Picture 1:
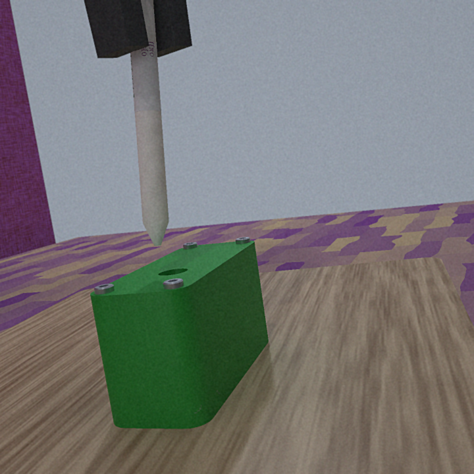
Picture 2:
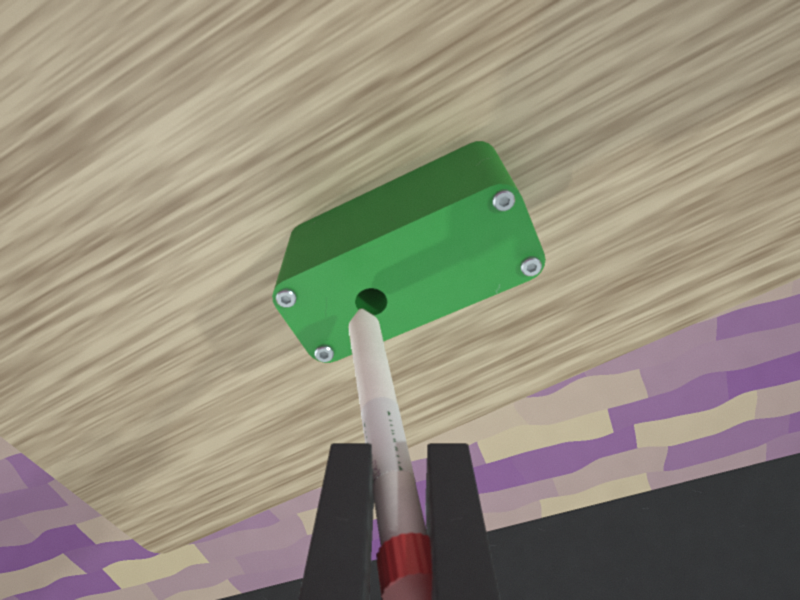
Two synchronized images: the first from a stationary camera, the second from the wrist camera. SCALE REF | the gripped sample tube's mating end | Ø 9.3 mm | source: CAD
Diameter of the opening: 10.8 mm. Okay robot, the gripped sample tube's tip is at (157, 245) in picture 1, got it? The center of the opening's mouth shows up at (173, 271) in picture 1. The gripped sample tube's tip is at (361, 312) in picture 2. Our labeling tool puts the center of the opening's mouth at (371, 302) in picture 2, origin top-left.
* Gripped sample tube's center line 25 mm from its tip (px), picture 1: (152, 175)
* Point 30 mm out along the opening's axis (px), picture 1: (159, 189)
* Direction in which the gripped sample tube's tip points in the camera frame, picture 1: [0.07, 1.00, 0.04]
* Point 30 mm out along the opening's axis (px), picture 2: (370, 355)
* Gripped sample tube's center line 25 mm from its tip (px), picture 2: (370, 358)
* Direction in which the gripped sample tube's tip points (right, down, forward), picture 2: [-0.15, -0.50, 0.85]
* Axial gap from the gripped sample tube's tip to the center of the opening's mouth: 10 mm
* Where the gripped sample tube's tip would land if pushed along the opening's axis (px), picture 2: (362, 295)
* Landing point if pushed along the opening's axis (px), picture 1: (162, 273)
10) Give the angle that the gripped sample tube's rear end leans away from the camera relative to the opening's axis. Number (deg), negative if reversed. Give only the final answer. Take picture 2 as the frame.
-1
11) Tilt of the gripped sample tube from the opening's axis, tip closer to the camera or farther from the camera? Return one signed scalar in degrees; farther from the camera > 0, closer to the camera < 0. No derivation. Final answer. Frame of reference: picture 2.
1
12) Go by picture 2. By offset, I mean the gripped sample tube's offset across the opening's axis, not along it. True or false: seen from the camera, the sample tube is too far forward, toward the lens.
True
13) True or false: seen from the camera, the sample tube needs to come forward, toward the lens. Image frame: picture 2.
False
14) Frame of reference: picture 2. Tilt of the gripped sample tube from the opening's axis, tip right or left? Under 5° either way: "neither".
Left
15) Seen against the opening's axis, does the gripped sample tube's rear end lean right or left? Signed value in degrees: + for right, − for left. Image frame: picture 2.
7
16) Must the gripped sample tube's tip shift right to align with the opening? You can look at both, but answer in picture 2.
Yes
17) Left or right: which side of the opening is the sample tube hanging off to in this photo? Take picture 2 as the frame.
left
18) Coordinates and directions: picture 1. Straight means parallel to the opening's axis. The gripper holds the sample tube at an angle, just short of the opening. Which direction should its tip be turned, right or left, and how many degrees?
Right, 5 degrees
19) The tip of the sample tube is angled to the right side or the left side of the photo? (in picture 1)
It is angled to the left side.
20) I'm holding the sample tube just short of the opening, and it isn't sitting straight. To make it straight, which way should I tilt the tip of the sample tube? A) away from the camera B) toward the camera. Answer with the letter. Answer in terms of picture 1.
A
